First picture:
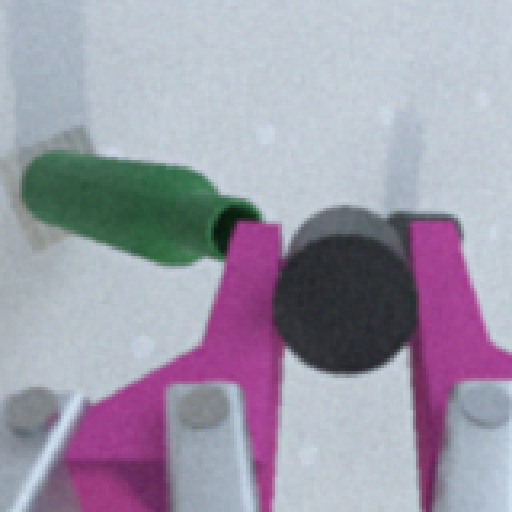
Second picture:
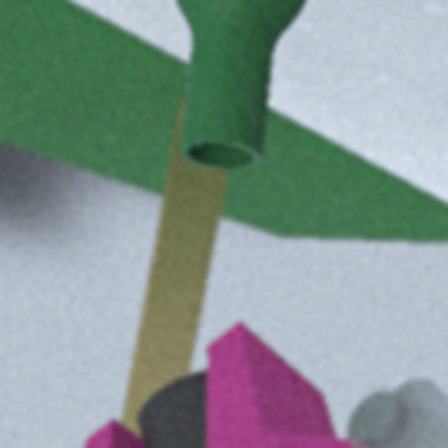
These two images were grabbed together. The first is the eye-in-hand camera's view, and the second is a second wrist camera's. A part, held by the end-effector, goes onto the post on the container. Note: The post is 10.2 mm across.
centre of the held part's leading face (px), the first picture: (345, 264)
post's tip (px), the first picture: (236, 231)
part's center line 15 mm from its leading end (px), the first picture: (345, 292)
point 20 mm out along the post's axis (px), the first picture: (307, 249)
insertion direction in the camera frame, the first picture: [-0.57, -0.14, 0.81]
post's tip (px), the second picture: (221, 156)
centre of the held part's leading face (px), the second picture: (195, 401)
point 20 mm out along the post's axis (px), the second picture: (203, 319)
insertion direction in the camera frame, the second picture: [0.11, -0.99, 0.08]
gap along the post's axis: 29.8 mm
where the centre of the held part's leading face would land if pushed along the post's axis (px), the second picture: (222, 153)
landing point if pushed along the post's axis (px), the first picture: (233, 236)
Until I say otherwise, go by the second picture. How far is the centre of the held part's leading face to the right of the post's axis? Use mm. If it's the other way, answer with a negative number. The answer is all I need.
0.1
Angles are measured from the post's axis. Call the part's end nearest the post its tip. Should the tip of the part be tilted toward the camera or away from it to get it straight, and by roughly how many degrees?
Toward the camera, 23°
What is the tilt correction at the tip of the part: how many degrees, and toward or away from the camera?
23° toward the camera
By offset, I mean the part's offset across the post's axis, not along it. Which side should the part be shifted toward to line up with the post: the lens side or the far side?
the far side
